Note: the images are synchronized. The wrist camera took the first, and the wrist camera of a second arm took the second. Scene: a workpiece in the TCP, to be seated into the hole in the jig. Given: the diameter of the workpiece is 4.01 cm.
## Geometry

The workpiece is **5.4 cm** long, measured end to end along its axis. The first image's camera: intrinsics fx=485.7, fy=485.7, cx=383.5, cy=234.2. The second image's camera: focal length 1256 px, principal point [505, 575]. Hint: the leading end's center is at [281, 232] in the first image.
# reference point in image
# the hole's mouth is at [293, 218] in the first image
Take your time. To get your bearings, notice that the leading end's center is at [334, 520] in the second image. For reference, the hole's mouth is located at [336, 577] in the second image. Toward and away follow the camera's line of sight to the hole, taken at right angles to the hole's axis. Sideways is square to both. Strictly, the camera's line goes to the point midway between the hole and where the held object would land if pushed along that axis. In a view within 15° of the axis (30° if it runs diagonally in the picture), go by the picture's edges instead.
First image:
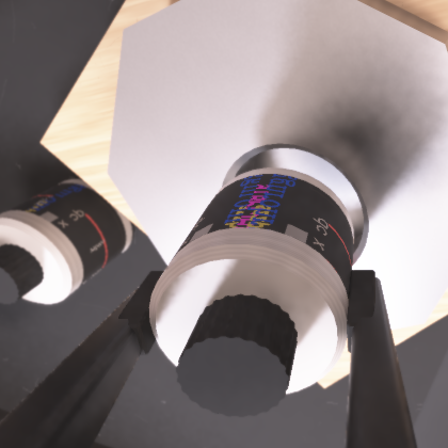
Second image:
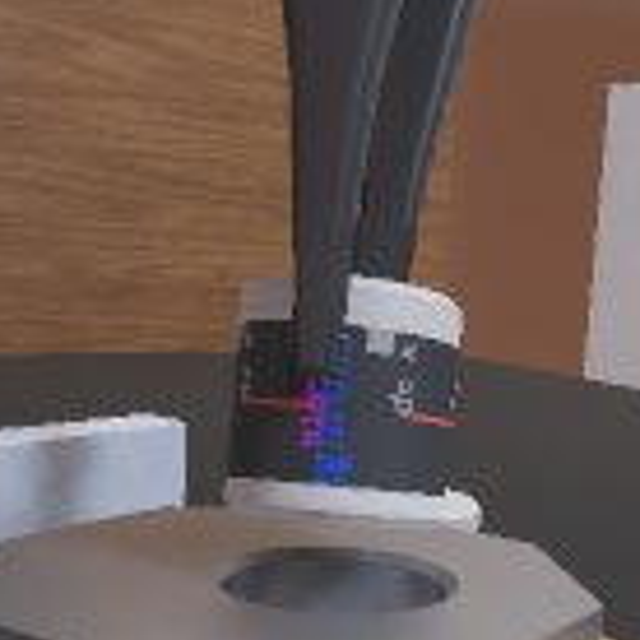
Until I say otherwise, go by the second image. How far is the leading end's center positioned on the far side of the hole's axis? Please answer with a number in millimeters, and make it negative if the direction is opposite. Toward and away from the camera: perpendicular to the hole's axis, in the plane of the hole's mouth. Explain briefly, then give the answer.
The second image: leading end at [334, 520], hole at [336, 577]
The first image: leading end at [281, 232], hole at [293, 218]
Let g be the gap along the axis, d the offset away from the second image's camera, and s the offset to the right in the second image
s ≈ -0.9 mm
In the second image it looks 10.5 mm out along the axis: 0.96 g + 0.27 d = 10.5
In the first image it looks 5.0 mm out along the axis: 0.57 g - 0.63 d + 0.52 s = 5.0
Solving: g = 10.7 mm, d = 1.0 mm
=> 1.0
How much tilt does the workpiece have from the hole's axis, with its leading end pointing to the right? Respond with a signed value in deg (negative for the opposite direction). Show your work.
Leading end at [334, 520]
50 mm back along its center line: [357, 247]
If it were straight, that would be at [345, 241]
The difference has a component of 13.3 px to the right
At about 5.66 px/mm, that's 13.3 / 5.66 = 2.3 mm
Its rear end leans asin(2.3 / 50) = 3° that way, so its leading end points to the left
=> -3
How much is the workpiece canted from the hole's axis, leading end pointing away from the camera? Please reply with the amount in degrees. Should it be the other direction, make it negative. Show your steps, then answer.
If it were straight, the workpiece would be seen about 77° from end-on
It's seen about 89° from end-on
Its rear end leans 89 - 77 = 12° further from the camera, so its leading end points nearer to the camera
=> -12
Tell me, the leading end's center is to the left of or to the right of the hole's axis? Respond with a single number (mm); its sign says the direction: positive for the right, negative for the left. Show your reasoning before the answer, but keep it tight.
Leading end at [334, 520], hole at [336, 577]
Gap along the axis ≈ 10.6 mm
Pushed straight in, it lands at [332, 575]
Its miss has a component of 4.6 px to the left
Scale that way ≈ 5.41 px/mm
Offset = 4.6 / 5.41 = 0.9 mm
=> -0.9
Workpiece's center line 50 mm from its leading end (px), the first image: [238, 363]
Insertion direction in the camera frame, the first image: [0.19, -0.48, 0.85]
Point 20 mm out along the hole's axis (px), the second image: [341, 472]
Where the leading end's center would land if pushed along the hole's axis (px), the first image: [295, 215]
